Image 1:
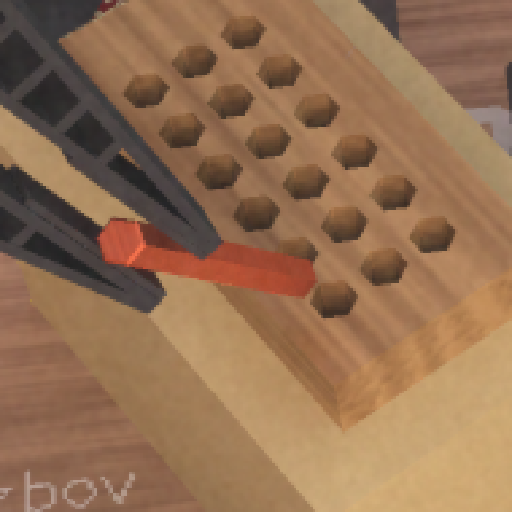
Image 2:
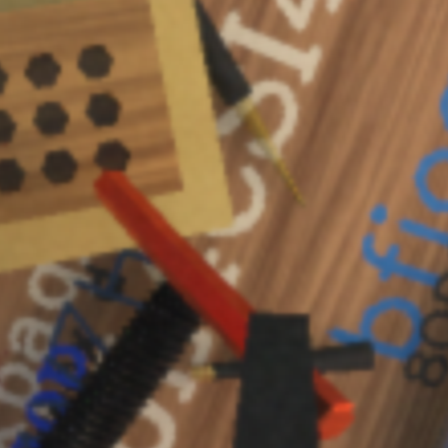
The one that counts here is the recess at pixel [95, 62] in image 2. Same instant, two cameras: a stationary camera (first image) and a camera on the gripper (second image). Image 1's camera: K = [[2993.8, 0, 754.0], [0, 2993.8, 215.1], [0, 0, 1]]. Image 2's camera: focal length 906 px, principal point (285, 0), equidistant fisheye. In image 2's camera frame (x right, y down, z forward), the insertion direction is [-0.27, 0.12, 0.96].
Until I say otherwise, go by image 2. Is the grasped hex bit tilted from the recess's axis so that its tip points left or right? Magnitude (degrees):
20.0 degrees left

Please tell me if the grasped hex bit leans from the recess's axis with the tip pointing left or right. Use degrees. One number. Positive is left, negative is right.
20.0

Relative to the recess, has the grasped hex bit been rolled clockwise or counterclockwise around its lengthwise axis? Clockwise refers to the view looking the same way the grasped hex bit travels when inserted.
clockwise

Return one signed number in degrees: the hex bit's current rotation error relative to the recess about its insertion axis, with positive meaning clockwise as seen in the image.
21.6

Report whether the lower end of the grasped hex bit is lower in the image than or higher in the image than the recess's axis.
lower

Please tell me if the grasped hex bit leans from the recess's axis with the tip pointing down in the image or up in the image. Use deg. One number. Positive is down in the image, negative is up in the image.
-23.0

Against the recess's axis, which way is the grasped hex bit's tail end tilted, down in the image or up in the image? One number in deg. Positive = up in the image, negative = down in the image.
-23.0

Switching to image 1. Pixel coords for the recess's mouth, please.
(432, 234)

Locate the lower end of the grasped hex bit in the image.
(297, 277)

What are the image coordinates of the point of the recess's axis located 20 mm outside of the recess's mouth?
(422, 164)

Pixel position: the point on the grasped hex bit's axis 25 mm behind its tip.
(245, 267)

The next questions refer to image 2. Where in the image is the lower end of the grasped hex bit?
(107, 183)

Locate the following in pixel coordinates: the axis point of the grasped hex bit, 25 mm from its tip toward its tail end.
(165, 246)

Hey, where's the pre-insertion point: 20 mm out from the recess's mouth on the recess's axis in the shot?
(101, 56)

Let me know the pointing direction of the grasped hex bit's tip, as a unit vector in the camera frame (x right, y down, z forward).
[-0.56, -0.29, 0.78]

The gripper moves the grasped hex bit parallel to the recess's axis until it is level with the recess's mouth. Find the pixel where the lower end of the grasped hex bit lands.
(105, 180)

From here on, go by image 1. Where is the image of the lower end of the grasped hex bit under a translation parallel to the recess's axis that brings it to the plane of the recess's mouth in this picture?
(303, 304)

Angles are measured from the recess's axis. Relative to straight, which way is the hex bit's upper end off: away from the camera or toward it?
Its upper end is off toward the camera.
